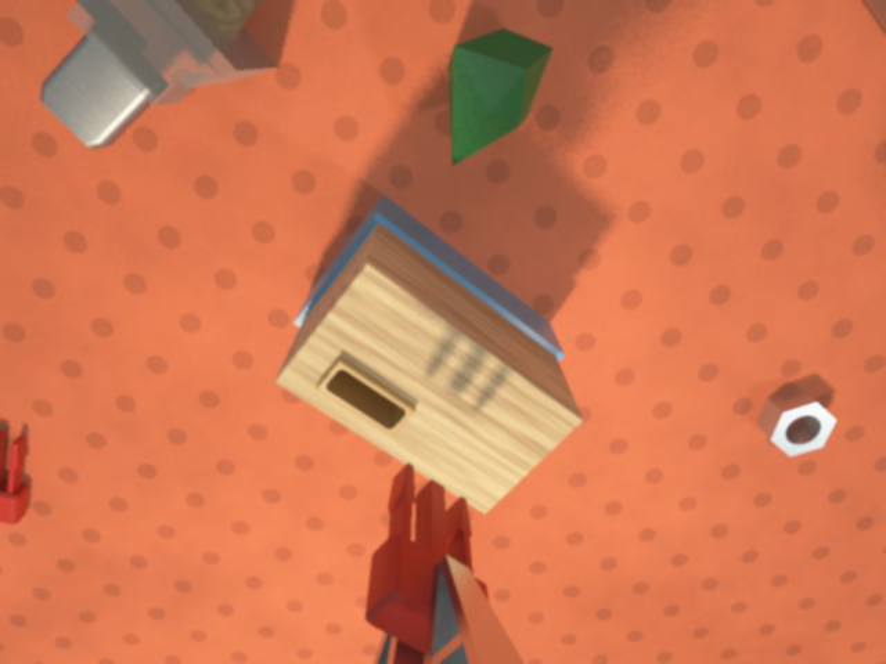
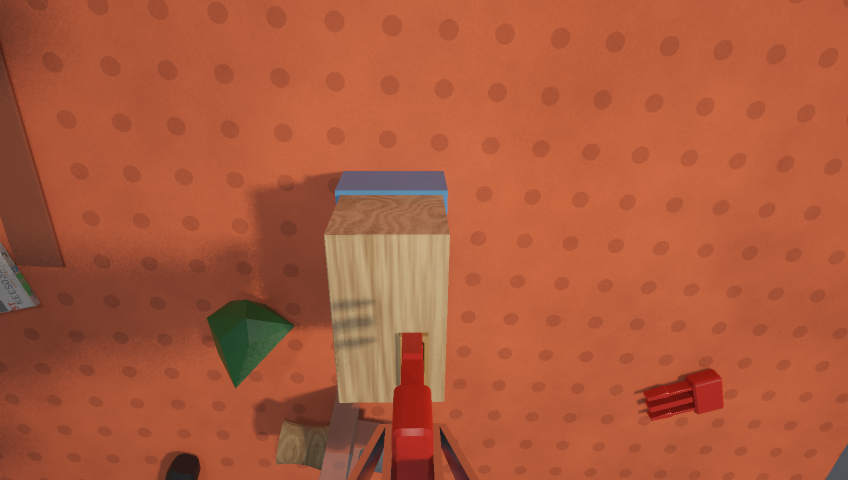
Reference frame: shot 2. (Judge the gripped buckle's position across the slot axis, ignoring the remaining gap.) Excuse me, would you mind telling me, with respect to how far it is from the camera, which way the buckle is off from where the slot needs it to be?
Too near the camera
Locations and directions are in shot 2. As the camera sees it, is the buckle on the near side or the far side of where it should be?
the near side
